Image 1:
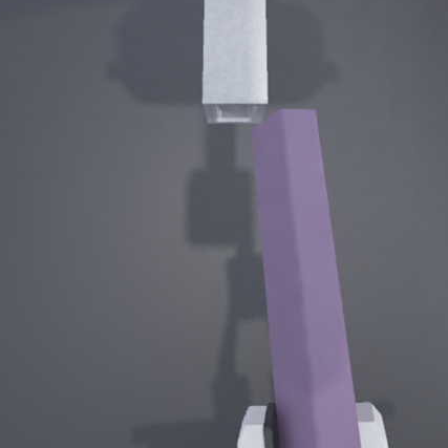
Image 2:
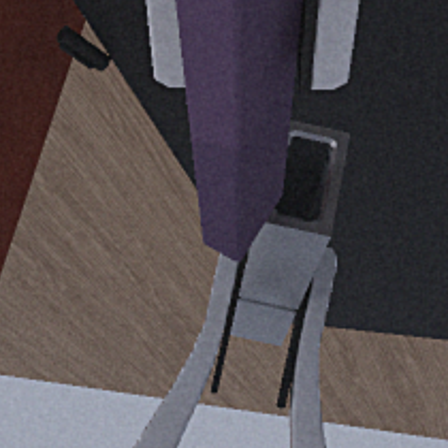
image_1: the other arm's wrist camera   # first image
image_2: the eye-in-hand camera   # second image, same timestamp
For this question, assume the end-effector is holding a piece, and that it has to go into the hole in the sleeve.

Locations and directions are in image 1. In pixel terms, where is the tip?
[281, 120]
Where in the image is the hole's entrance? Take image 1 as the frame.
[235, 114]
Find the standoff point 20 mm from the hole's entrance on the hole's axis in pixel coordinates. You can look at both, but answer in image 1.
[235, 227]
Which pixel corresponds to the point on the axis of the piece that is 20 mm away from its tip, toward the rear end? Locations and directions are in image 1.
[296, 249]
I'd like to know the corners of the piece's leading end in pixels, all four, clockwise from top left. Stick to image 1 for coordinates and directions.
[250, 129], [279, 108], [317, 109], [283, 129]
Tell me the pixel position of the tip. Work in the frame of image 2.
[243, 216]
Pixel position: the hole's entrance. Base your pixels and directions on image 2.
[304, 176]
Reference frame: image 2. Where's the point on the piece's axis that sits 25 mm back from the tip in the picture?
[243, 140]
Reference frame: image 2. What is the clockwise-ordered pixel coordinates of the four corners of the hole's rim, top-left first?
[291, 132], [334, 142], [319, 220], [274, 210]
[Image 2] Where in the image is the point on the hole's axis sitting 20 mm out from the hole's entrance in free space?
[327, 109]
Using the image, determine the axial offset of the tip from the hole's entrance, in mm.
3.1
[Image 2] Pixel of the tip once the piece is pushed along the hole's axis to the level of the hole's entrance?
[241, 224]
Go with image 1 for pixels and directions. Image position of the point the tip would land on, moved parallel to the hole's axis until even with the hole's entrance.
[281, 101]
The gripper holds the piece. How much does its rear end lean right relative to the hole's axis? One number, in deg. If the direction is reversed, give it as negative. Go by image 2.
-4
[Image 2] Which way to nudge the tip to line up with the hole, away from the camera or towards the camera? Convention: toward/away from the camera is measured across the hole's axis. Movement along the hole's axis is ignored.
away
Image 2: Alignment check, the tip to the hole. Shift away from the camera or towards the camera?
away
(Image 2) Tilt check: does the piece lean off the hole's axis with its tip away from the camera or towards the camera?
away
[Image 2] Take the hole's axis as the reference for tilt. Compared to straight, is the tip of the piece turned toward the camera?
No
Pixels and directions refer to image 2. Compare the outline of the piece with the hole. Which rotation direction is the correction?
Counterclockwise
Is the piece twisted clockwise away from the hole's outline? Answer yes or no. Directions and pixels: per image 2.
Yes
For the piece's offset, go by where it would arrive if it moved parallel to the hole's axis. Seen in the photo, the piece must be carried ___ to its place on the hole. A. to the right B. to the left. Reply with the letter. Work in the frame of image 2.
A
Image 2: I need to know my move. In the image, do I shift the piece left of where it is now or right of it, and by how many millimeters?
Right of it, 7.1 mm
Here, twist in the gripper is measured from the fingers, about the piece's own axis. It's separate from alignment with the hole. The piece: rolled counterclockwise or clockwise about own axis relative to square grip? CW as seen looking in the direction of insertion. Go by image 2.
clockwise
